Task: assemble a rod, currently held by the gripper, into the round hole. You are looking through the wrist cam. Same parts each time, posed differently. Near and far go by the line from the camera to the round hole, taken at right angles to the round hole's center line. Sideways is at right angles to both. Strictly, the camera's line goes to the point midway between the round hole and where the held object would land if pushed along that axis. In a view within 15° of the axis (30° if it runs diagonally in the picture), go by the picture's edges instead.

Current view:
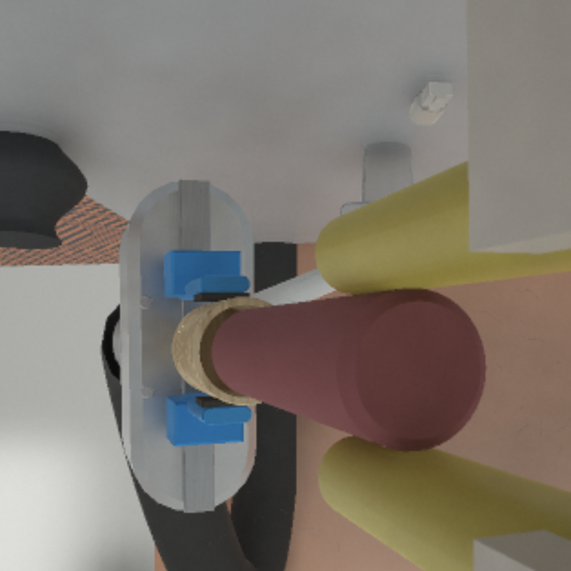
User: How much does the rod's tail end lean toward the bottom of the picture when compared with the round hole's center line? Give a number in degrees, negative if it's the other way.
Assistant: 0

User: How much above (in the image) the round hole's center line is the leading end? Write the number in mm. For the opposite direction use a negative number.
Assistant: 0.0

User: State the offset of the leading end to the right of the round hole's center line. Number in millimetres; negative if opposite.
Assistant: 0.0

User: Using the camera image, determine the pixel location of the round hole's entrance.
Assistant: (246, 351)

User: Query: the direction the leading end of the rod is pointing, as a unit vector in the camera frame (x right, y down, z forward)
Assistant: [-0.36, 0.00, 0.93]

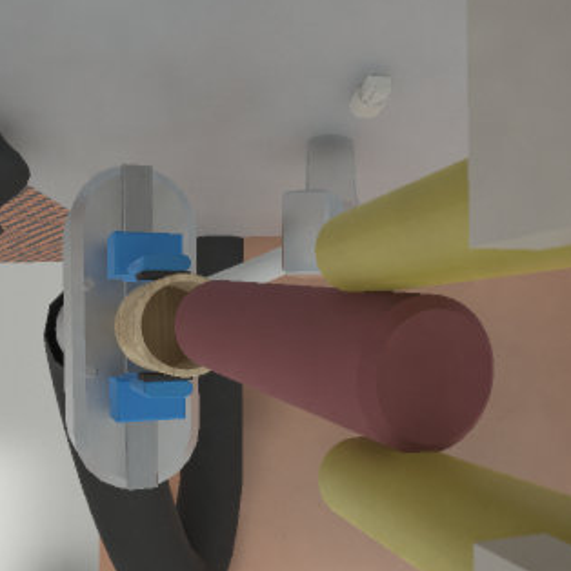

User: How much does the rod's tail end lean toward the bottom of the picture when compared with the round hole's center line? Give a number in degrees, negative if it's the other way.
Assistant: +5

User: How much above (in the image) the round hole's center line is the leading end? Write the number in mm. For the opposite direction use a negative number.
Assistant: 0.0

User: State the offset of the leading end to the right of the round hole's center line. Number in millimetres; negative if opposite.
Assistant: +2.5

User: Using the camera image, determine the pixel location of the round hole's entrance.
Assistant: (186, 325)

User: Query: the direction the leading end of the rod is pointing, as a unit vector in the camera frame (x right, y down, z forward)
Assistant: [-0.47, -0.08, 0.88]

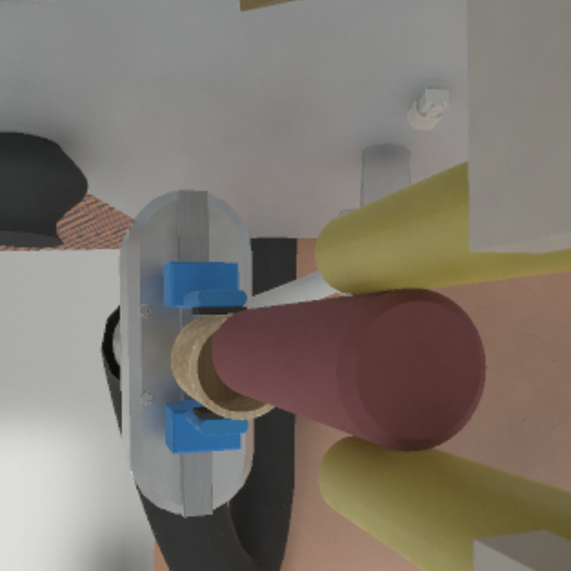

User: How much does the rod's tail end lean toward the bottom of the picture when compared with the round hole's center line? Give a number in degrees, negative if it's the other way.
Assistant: -1

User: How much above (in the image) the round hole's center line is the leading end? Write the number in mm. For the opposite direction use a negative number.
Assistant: +5.0

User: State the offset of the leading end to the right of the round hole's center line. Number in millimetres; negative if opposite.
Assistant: -0.2

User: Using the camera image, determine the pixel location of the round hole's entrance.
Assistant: (243, 366)

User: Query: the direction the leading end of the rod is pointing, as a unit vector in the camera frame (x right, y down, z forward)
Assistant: [-0.36, 0.00, 0.93]

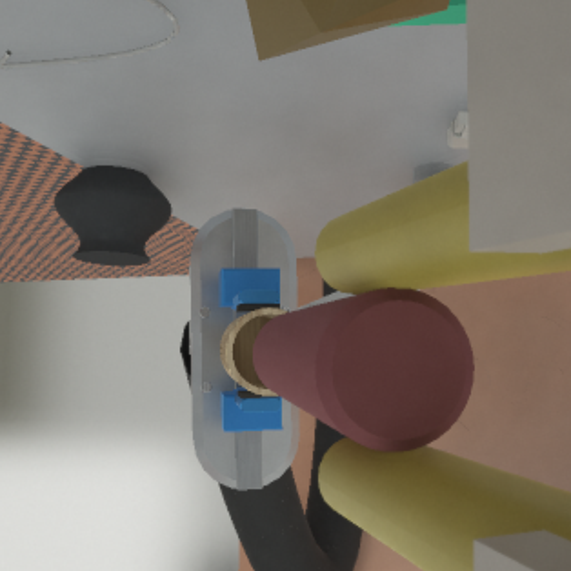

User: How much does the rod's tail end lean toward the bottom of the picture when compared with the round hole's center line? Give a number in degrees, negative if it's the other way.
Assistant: 0

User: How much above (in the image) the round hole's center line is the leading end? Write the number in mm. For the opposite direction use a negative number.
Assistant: 0.0

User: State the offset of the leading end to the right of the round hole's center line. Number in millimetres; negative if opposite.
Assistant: +0.4

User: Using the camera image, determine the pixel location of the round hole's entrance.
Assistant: (270, 351)

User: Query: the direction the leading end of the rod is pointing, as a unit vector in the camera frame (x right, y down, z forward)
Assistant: [-0.23, 0.01, 0.97]

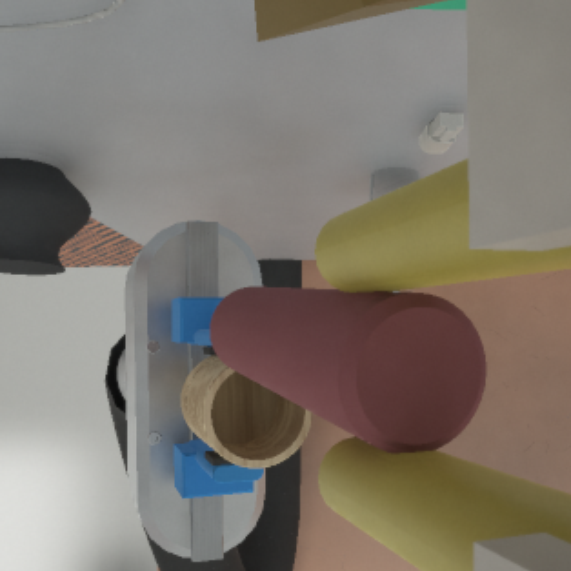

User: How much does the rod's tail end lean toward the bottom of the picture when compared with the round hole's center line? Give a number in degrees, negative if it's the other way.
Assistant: +4

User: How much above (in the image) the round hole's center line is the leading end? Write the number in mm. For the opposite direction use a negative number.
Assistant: +22.7

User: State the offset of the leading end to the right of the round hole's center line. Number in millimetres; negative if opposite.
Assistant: -2.5

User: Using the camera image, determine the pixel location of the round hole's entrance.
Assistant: (259, 412)

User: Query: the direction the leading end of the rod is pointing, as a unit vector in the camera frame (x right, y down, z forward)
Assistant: [-0.37, -0.07, 0.93]

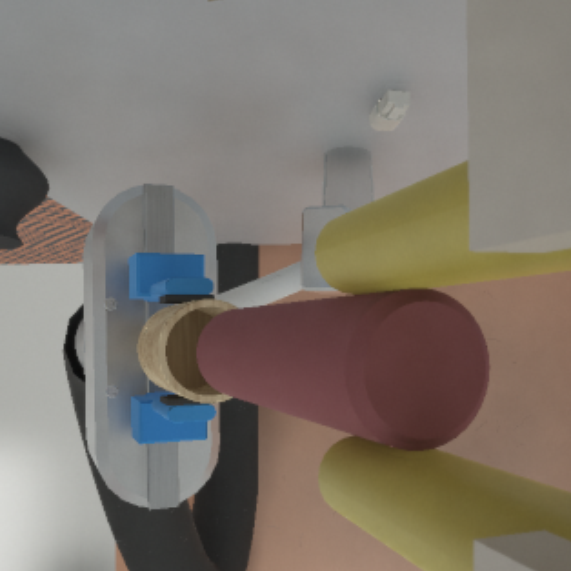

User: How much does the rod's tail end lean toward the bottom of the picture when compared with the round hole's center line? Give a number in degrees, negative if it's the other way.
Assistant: 0

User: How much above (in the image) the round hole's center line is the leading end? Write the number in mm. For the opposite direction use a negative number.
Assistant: +0.1

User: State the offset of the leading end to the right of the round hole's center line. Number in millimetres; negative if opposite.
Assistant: +2.5

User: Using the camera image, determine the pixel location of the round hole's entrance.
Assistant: (211, 351)

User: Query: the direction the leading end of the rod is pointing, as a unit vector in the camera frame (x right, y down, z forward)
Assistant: [-0.41, 0.00, 0.91]

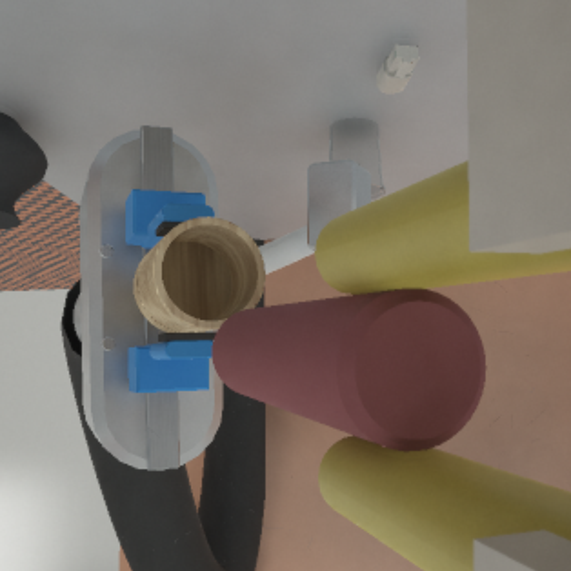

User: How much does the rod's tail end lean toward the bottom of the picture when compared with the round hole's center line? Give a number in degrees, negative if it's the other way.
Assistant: +2

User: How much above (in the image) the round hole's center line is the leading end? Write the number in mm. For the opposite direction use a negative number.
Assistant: -21.7

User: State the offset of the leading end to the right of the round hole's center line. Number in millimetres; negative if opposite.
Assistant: +10.9

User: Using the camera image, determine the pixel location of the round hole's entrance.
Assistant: (211, 272)

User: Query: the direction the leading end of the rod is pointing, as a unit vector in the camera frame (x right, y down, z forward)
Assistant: [-0.36, 0.00, 0.93]

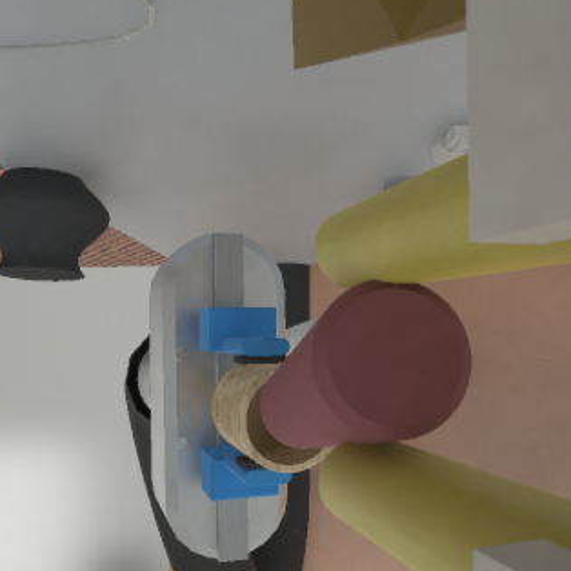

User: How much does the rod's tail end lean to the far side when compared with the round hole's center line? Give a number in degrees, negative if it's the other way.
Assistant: -12

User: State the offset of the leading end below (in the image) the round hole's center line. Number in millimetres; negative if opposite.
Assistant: -4.8

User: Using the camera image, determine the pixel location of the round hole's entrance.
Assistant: (291, 419)

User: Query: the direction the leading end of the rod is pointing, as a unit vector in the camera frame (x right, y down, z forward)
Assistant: [-0.21, 0.15, 0.97]
